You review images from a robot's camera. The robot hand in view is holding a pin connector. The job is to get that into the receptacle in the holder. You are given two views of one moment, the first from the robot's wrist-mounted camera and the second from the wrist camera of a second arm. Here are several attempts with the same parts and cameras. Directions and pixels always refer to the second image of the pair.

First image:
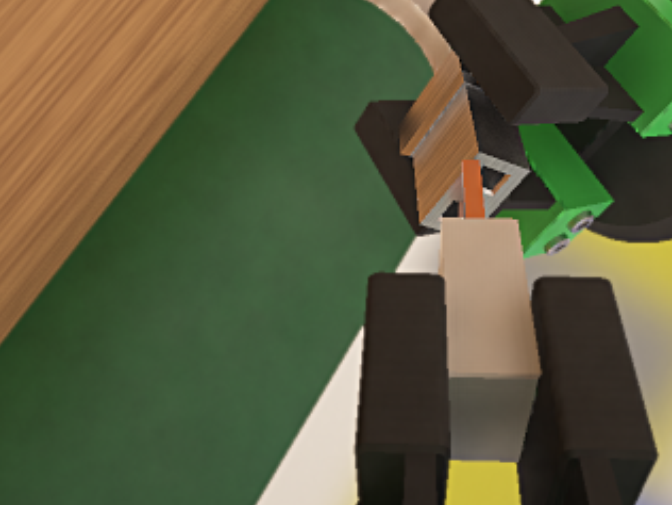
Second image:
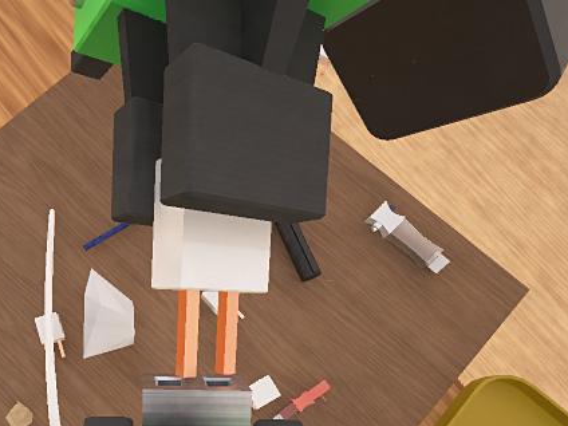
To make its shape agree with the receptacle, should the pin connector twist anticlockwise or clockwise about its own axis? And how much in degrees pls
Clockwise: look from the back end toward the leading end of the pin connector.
28° clockwise

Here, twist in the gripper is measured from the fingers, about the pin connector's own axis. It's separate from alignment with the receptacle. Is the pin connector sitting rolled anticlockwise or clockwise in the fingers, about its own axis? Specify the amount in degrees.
0°
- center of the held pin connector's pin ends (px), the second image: [205, 374]

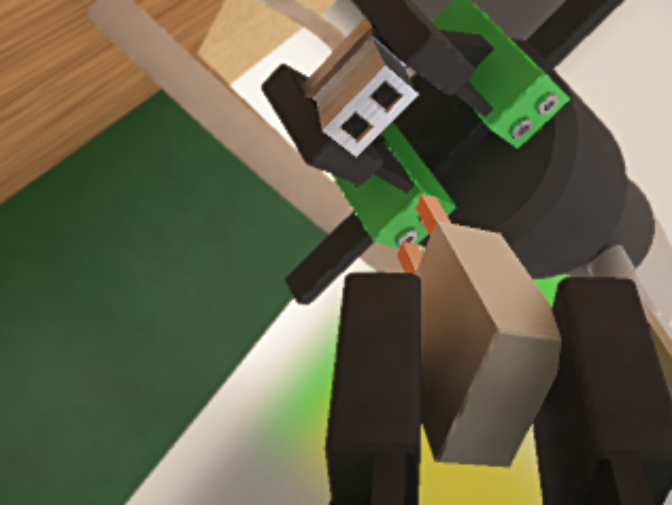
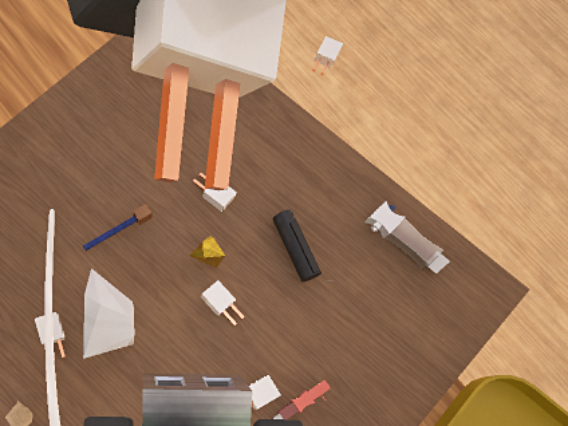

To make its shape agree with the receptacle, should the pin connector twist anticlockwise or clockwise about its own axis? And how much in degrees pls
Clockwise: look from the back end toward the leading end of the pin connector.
24° clockwise

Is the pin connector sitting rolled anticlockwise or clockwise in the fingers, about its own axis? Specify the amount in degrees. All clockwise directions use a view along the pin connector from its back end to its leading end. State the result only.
20° clockwise
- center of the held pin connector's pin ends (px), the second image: [191, 184]

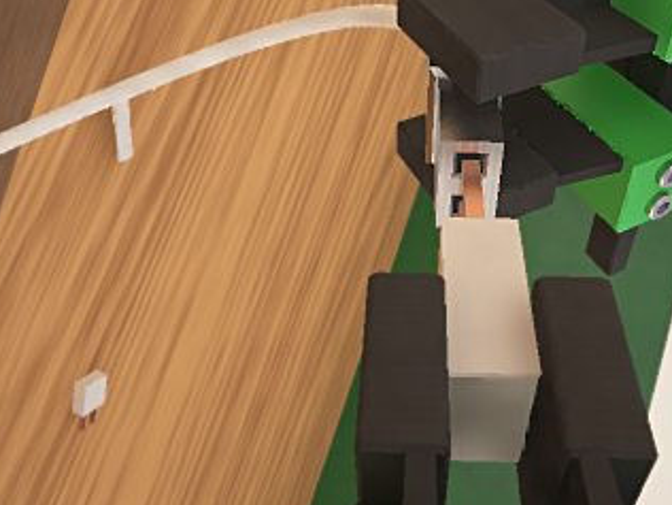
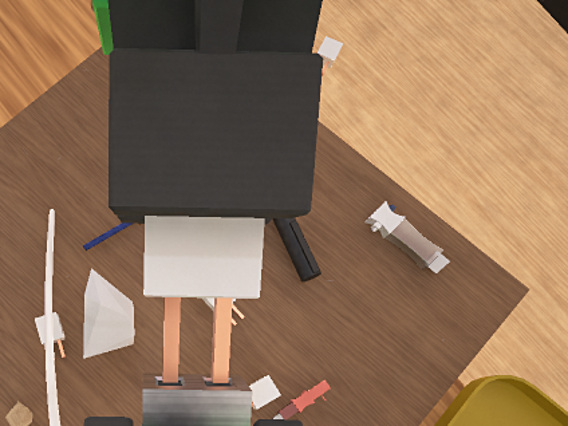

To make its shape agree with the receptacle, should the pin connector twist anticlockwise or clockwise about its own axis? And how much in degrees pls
0°

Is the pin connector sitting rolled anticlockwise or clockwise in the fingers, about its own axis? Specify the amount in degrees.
0°
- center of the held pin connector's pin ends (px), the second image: [194, 380]
